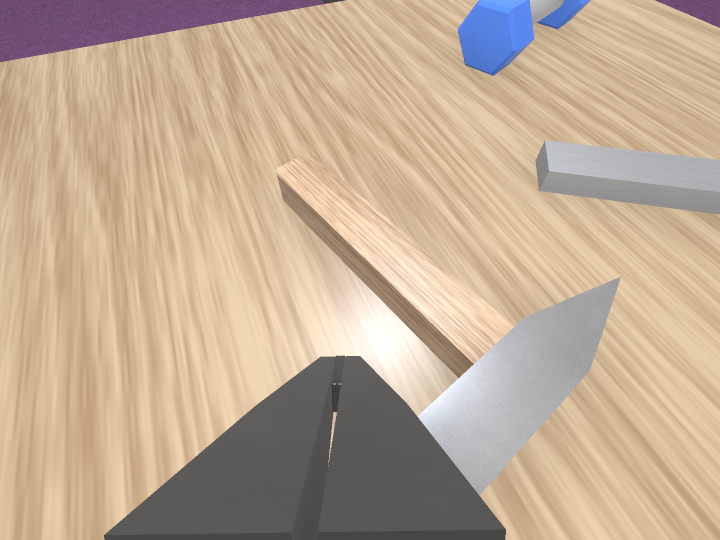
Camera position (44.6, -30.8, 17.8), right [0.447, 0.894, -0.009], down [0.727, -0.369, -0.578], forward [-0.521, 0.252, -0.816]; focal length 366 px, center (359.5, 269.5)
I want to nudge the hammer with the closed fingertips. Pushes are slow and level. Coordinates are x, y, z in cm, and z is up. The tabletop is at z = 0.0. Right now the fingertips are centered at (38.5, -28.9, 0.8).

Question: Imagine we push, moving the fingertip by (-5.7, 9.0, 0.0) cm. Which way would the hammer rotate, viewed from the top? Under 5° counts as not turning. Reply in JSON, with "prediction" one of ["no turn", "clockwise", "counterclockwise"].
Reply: {"prediction": "clockwise"}

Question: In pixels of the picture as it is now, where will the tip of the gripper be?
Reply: (434, 225)

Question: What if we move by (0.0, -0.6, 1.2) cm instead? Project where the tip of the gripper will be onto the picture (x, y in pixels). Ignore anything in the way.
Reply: (326, 364)
